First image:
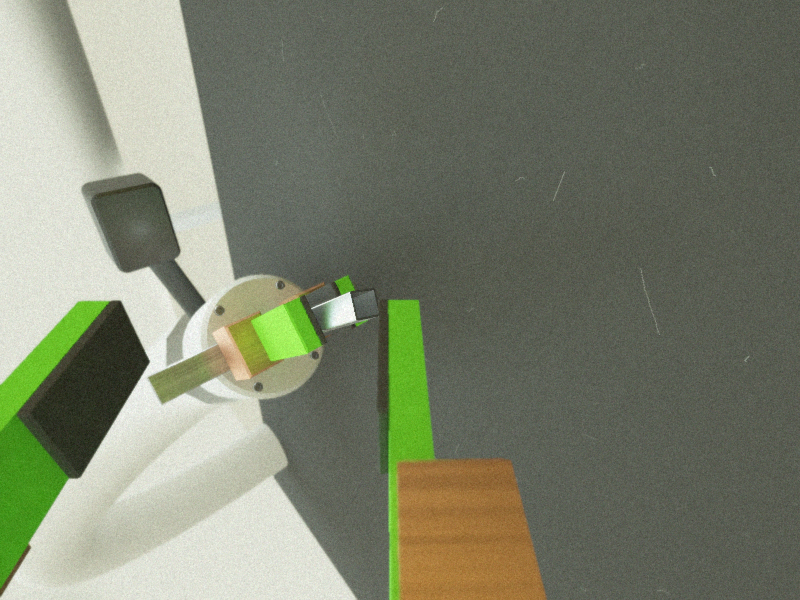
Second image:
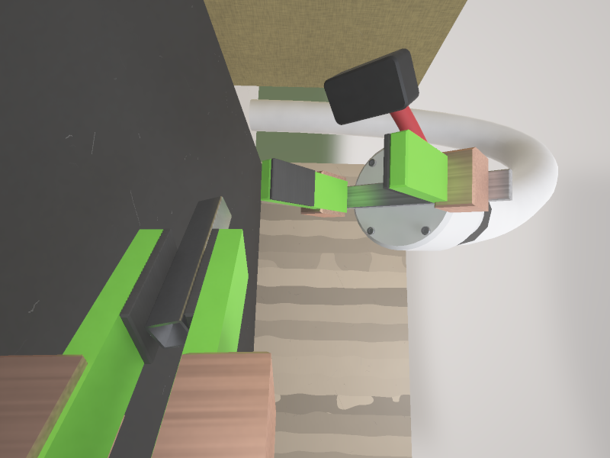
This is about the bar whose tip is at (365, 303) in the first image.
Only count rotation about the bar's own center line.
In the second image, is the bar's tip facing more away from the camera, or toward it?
away
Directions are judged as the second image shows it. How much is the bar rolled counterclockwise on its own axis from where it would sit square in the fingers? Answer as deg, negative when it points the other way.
15
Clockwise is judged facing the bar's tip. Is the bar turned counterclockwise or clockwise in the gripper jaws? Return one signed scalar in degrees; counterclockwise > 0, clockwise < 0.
-15
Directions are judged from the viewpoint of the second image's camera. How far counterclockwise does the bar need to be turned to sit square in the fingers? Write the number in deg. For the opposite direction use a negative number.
-15
